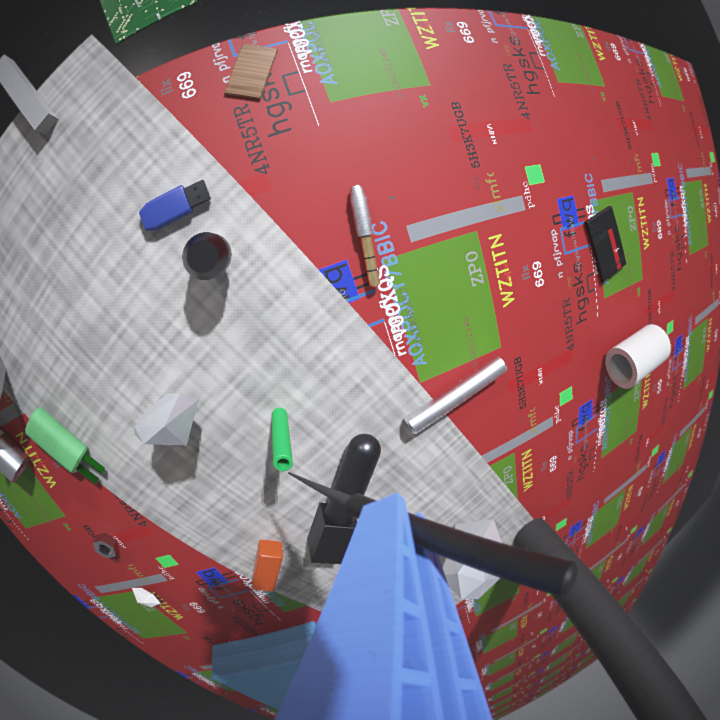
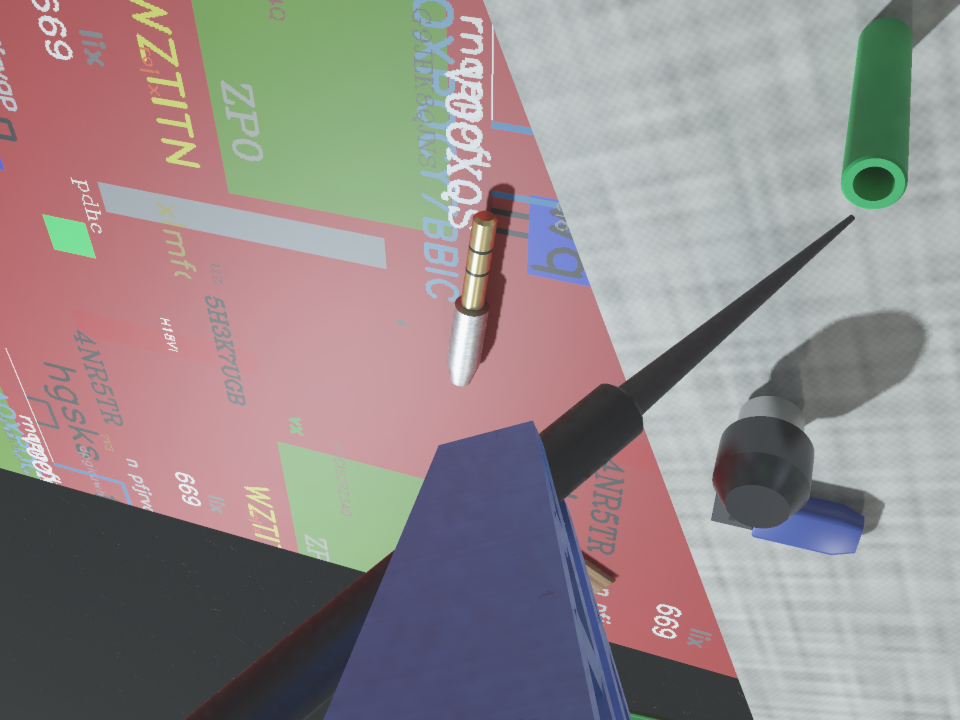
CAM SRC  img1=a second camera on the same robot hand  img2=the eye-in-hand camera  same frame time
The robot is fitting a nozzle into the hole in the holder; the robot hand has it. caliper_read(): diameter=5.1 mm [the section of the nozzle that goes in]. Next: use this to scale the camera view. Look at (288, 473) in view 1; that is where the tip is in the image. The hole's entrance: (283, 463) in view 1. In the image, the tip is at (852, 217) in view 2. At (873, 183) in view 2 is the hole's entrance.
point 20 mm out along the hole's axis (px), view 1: (285, 488)
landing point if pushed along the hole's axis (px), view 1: (287, 461)

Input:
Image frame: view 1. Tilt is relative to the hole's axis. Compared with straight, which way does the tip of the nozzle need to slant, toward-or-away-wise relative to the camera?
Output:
Toward the camera

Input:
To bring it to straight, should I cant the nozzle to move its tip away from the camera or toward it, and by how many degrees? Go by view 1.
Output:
Tip toward the camera, 19°
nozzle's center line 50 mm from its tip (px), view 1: (352, 503)

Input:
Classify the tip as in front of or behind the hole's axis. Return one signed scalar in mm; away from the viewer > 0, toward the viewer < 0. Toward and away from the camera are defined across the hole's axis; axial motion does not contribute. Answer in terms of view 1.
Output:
-1.3

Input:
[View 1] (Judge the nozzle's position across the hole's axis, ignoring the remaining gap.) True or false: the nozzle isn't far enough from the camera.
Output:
True
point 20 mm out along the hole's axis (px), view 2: (868, 254)
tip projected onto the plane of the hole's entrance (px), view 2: (855, 183)
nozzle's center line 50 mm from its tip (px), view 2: (631, 400)

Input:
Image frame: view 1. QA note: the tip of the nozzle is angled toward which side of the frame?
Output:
Left

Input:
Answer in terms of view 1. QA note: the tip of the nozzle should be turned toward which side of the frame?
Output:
Right
